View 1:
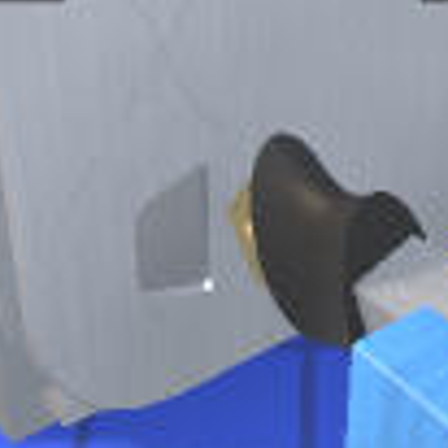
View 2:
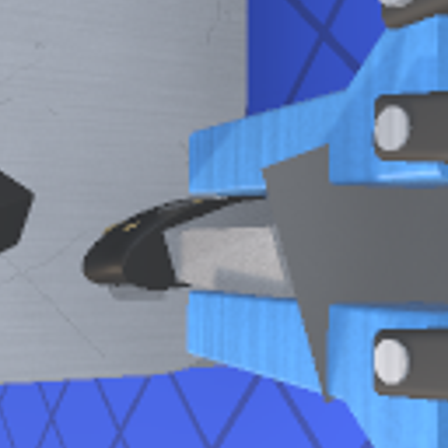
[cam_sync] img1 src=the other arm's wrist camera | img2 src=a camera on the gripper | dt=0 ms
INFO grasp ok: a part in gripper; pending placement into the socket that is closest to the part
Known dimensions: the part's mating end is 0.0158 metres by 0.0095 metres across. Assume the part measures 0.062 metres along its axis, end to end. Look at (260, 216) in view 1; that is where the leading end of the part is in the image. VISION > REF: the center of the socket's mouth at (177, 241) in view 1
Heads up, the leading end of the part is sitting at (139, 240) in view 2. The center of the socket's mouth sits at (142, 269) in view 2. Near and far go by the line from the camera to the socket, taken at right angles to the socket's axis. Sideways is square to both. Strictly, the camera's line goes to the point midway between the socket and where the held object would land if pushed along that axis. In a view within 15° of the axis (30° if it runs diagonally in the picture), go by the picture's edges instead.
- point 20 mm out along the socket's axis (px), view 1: (288, 324)
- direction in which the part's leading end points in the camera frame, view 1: [-0.62, -0.49, 0.62]
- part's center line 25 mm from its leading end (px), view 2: (220, 241)
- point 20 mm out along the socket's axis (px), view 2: (201, 273)
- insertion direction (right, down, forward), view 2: [-0.46, 0.02, 0.89]
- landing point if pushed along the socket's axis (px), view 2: (116, 240)
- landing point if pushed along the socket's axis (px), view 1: (213, 184)
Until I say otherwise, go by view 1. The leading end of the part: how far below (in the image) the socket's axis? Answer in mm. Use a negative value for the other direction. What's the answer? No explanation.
-7.7
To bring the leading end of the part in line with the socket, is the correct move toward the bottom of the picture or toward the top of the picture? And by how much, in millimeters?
down, 7.7 mm
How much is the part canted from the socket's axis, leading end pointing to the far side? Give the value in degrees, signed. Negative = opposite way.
0
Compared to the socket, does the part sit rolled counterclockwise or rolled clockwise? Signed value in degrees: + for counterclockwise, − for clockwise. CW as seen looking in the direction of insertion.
19
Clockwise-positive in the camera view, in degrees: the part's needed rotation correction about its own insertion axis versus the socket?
19°
